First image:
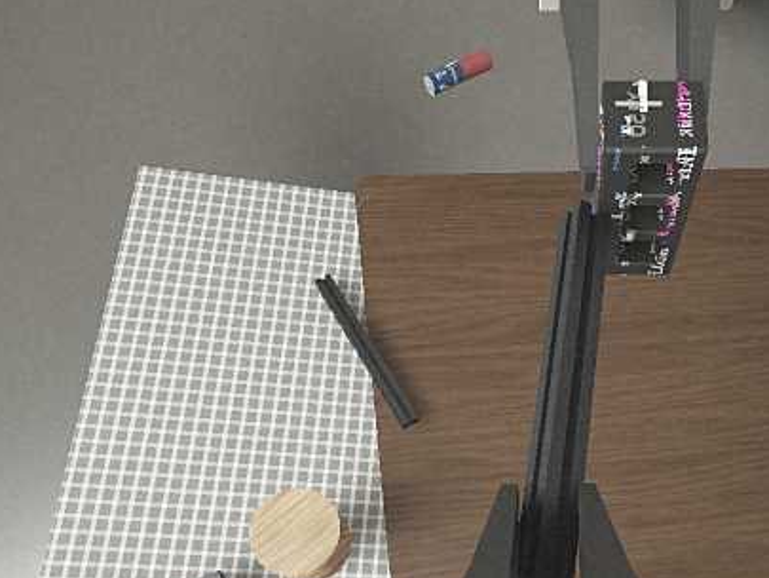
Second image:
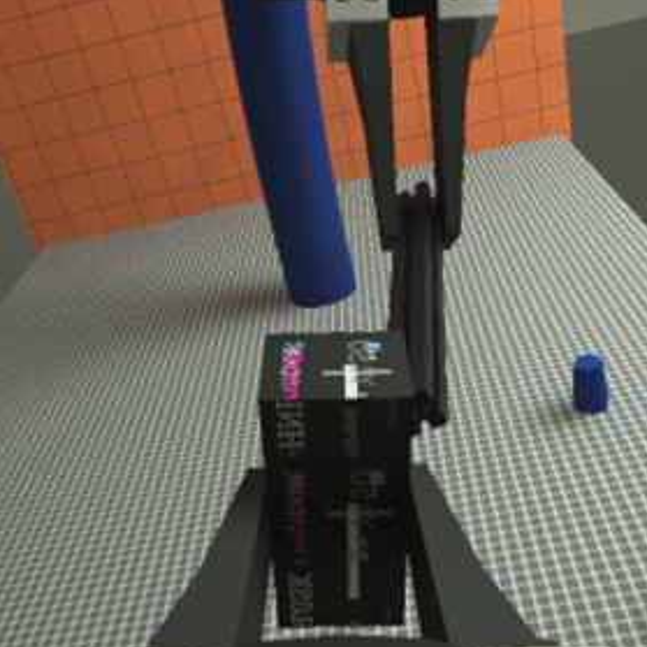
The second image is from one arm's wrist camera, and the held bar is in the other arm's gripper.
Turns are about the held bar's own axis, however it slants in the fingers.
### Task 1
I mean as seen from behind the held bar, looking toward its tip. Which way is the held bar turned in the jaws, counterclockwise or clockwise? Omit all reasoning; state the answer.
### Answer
Clockwise
